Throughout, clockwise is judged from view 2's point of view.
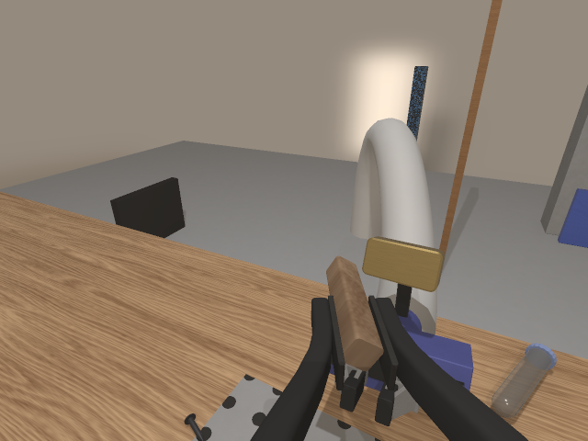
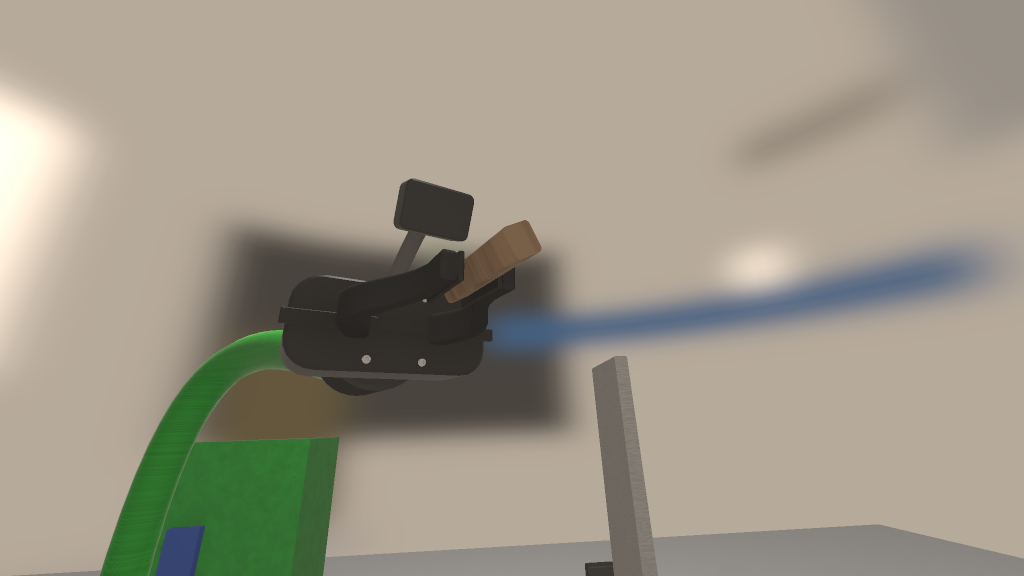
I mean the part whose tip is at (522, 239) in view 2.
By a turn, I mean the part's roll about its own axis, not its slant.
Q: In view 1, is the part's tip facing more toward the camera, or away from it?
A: away

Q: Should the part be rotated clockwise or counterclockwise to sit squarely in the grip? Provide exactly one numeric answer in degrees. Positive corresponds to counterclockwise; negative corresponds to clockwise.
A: -29.8

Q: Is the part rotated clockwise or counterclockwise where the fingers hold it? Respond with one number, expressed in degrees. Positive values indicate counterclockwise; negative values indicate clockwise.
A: 29.8
